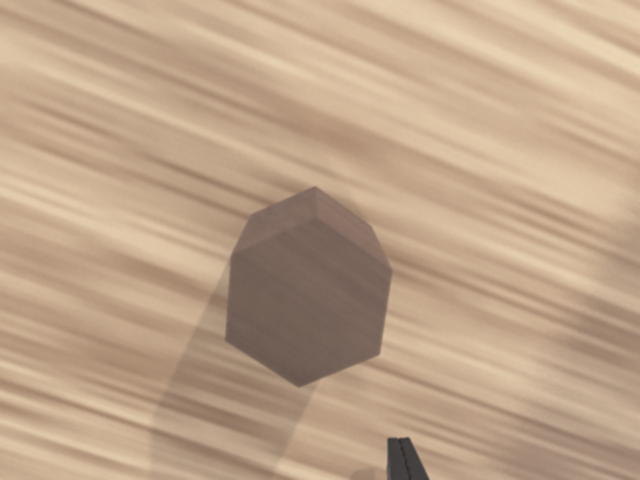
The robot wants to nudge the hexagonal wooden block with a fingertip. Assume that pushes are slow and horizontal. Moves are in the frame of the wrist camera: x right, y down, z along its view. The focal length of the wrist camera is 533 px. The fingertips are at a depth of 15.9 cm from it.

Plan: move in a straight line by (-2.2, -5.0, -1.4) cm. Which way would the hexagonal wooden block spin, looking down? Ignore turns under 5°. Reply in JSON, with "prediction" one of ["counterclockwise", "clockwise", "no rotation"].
{"prediction": "no rotation"}

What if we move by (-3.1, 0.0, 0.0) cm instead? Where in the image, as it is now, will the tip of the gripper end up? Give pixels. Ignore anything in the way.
(295, 452)

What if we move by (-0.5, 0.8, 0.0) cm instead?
(380, 479)

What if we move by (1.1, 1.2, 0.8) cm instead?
(430, 479)
